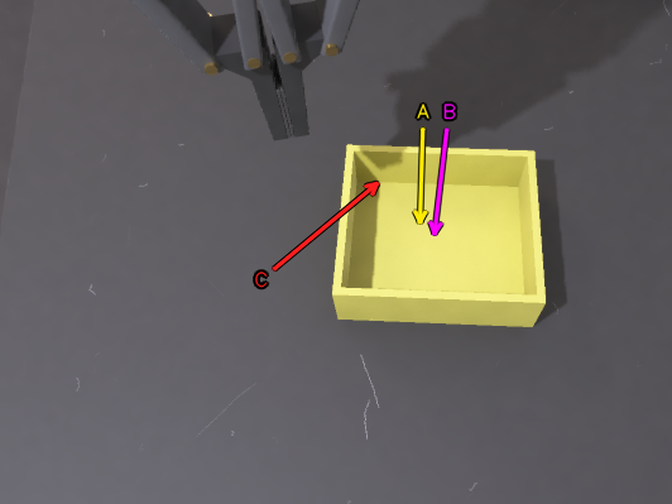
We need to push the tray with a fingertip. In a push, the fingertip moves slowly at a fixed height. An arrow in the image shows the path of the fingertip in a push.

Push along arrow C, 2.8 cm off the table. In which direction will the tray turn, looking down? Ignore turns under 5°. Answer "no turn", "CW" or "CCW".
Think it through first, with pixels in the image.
The push goes from [274, 268] to [377, 183].
In the image, it goes mostly right.
The center of mass is at [437, 238]. Projected to the push's height, it's at [438, 223].
The push's line passes above the center of mass.
Pushing right, above the center of mass, turns it clockwise.
Answer: CW
